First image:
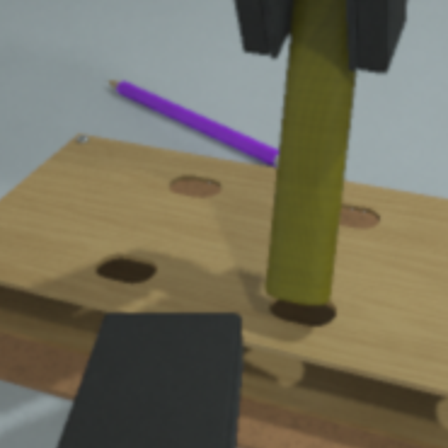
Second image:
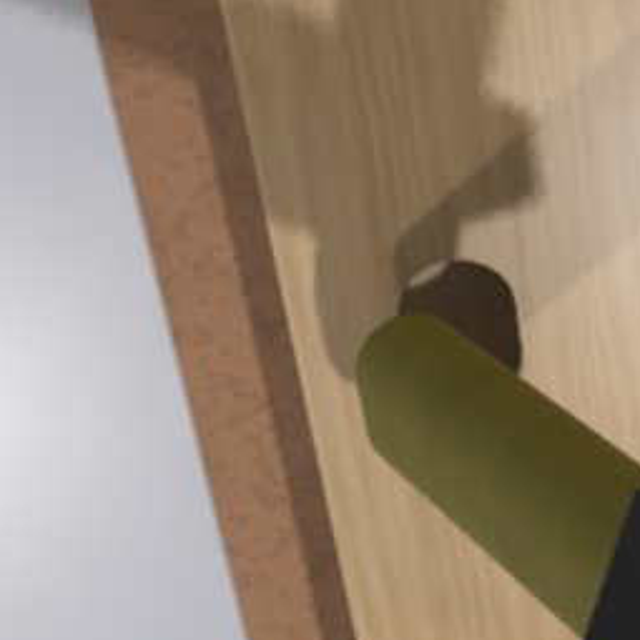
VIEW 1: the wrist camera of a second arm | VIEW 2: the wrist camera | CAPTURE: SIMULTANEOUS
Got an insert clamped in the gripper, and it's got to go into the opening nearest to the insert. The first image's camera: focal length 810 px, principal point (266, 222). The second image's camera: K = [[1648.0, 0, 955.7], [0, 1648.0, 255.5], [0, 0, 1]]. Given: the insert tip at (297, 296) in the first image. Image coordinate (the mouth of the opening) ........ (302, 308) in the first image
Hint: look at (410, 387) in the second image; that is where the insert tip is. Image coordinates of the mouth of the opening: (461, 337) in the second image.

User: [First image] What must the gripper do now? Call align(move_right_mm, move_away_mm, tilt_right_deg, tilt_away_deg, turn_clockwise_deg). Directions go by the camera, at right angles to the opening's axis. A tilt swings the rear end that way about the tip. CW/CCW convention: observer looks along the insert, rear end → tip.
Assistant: align(1.6, 6.4, -5, -21, 0)
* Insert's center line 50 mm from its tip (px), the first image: (315, 124)
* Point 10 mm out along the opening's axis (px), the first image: (303, 282)
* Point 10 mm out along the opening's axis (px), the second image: (467, 374)
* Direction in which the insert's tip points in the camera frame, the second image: [-0.66, -0.29, 0.70]
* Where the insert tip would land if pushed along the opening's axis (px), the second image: (406, 349)
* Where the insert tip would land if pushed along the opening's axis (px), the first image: (297, 322)
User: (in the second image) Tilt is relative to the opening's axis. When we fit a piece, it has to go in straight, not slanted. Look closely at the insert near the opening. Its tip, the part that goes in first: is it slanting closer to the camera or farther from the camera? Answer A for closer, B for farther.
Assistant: B
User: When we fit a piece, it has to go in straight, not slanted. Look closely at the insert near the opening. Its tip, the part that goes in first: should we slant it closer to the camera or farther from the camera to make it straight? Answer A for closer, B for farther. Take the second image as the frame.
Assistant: A
